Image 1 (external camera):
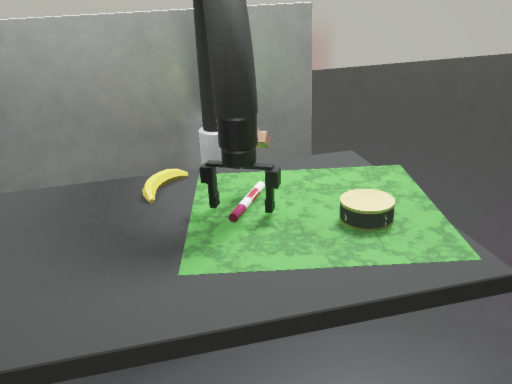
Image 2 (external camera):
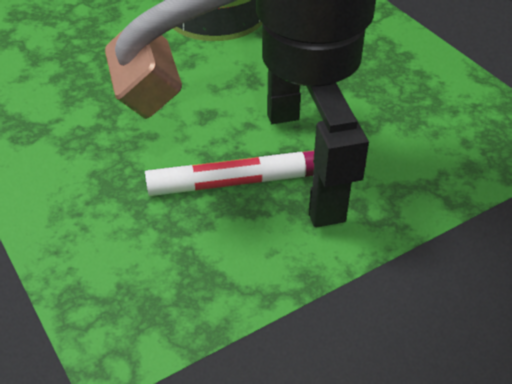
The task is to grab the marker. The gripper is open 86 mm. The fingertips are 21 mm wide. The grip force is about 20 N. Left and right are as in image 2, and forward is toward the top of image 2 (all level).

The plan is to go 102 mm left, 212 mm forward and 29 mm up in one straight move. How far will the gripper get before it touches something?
About 37 mm
